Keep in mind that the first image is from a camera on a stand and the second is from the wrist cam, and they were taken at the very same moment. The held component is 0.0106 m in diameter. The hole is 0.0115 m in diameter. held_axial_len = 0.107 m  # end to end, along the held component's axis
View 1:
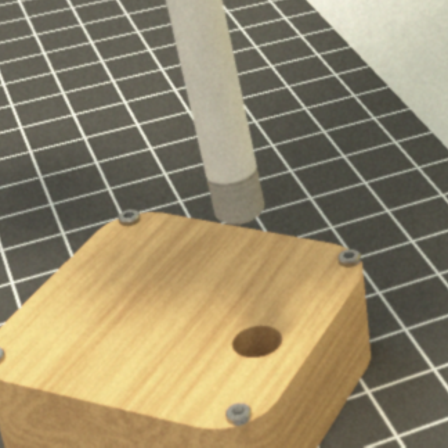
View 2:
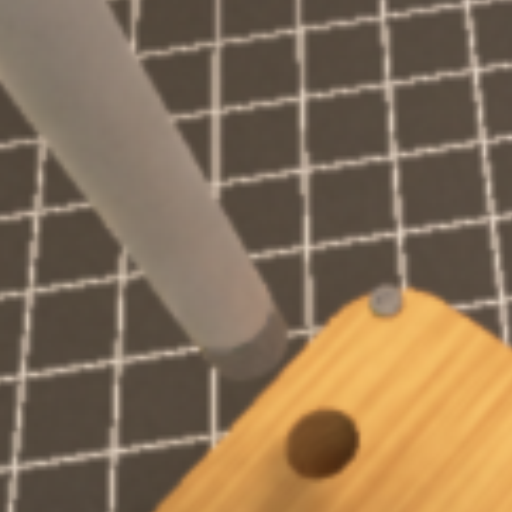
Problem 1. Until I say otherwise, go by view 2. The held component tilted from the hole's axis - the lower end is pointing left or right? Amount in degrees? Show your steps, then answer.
Lower end at (248, 344)
50 mm back along its center line: (111, 131)
If it were straight, that would be at (83, 115)
The difference has a component of 31.0 px right
At about 10.41 px/mm, that's 31.0 / 10.41 = 3.0 mm
Its top leans asin(3.0 / 50) = 3° that way, so its lower end points left
Final answer: 3° left
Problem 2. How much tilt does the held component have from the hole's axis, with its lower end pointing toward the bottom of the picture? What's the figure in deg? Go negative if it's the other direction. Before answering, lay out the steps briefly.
Lower end at (248, 344)
50 mm back along its center line: (111, 131)
If it were straight, that would be at (83, 115)
The difference has a component of 16.7 px toward the bottom of the picture
At about 9.04 px/mm, that's 16.7 / 9.04 = 1.8 mm
Its top leans asin(1.8 / 50) = 2° that way, so its lower end points toward the top of the picture
Final answer: -2
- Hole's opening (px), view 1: (257, 341)
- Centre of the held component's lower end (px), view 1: (240, 213)
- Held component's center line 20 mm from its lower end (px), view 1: (222, 131)
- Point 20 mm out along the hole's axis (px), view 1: (246, 269)
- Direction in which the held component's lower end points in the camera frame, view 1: [0.12, 0.87, 0.47]
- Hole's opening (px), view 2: (322, 443)
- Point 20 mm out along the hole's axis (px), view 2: (284, 391)
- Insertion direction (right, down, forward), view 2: [0.08, 0.48, 0.87]
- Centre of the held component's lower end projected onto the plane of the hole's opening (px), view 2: (320, 442)
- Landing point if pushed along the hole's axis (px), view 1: (258, 341)
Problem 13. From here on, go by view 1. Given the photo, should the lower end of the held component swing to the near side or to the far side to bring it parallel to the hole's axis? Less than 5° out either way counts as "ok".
ok
